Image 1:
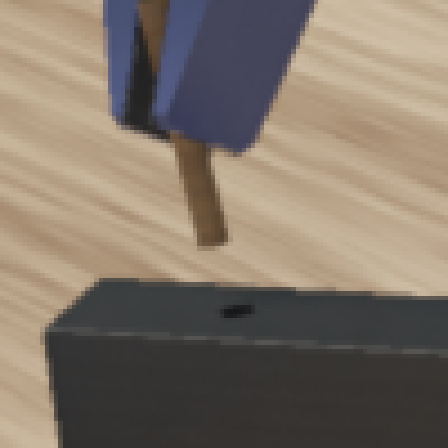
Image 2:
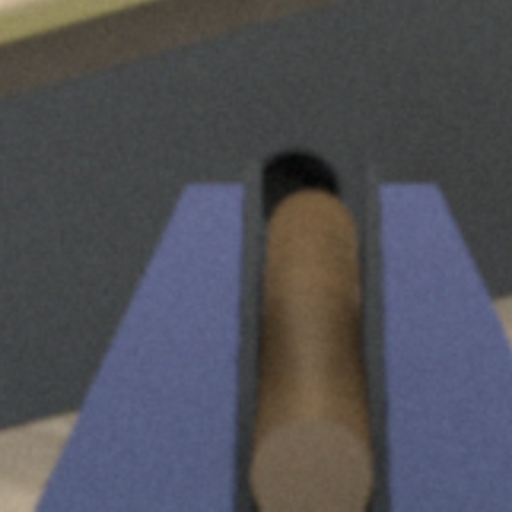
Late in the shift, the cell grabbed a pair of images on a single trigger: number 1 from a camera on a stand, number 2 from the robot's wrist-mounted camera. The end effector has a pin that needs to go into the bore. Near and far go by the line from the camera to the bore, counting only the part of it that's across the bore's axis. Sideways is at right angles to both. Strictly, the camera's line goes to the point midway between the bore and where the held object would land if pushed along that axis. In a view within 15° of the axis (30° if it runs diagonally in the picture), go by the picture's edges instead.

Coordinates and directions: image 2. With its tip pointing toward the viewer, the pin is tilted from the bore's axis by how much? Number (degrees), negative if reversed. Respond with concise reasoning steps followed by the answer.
Tip at [311, 234]
30 mm back along its center line: [311, 447]
If it were straight, that would be at [192, 450]
The difference has a component of 61.7 px toward the viewer
At about 26.05 px/mm, that's 61.7 / 26.05 = 2.4 mm
Its rear end leans asin(2.4 / 30) = 5° that way, so its tip points away from the viewer
Final answer: -5
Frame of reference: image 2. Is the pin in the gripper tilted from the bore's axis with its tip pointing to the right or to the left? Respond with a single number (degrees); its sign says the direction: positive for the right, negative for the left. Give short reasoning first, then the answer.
Tip at [311, 234]
30 mm back along its center line: [311, 447]
If it were straight, that would be at [192, 450]
The difference has a component of 101.9 px to the right
At about 27.43 px/mm, that's 101.9 / 27.43 = 3.7 mm
Its rear end leans asin(3.7 / 30) = 7° that way, so its tip points to the left
Final answer: -7
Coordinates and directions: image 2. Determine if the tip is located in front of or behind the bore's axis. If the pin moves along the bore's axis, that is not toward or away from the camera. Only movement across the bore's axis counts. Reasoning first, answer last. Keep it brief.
Image 2: tip at [311, 234], bore at [295, 195]
Image 1: tip at [214, 243], bore at [237, 309]
Let g be the gap along the axis, d the offset away from image 2's camera, and s the offset to the right in image 2
s ≈ 1.7 mm
In image 2 it looks 1.2 mm out along the axis: 0.29 g + 0.96 d - 0.02 s = 1.2
In image 1 it looks 8.8 mm out along the axis: 0.93 g + 0.1 d + 0.36 s = 8.8
Solving: g = 9.0 mm, d = -1.4 mm
Final answer: in front
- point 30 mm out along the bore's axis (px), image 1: [209, 91]
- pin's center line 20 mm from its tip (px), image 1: [177, 96]
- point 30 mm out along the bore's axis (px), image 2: [182, 380]
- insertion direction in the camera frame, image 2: [0.15, -0.07, 0.99]
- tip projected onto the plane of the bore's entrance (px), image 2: [336, 189]
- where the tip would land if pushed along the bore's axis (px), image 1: [222, 308]
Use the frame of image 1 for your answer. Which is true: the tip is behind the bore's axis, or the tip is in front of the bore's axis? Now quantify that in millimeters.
1.2 mm behind
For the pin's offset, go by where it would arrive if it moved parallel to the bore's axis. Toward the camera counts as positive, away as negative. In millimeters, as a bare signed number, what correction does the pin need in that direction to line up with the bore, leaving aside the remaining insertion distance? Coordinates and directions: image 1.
1.2
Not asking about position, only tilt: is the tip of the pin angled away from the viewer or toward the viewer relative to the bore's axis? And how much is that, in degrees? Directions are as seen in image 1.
6° toward
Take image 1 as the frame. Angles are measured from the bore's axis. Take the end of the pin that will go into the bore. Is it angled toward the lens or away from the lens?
Toward the lens
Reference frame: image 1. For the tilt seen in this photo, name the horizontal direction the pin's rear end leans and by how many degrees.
Left, 6°
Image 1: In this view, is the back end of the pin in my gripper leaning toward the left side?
Yes
